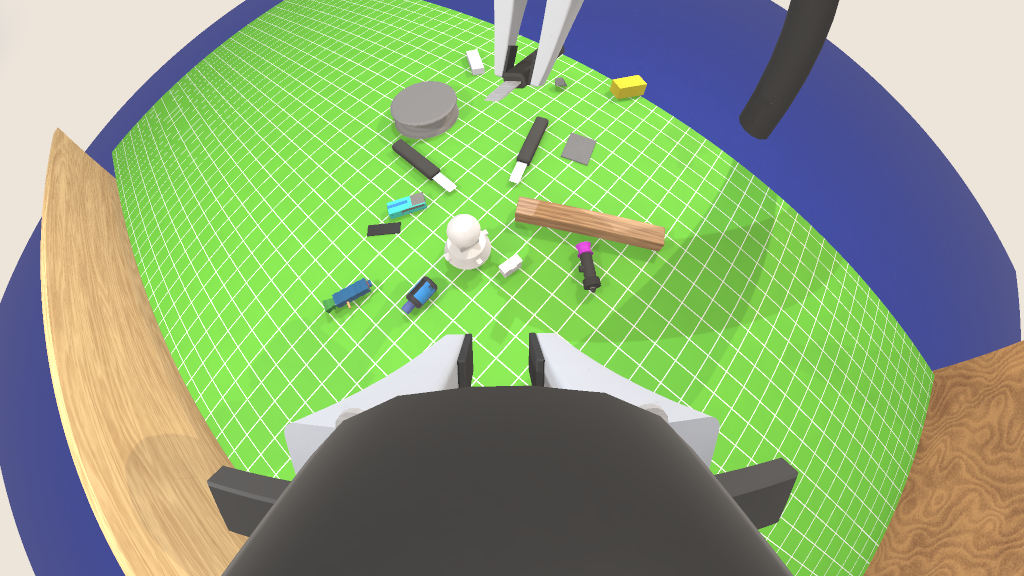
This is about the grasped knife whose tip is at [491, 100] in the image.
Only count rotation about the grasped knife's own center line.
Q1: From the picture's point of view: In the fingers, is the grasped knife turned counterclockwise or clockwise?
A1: Counterclockwise
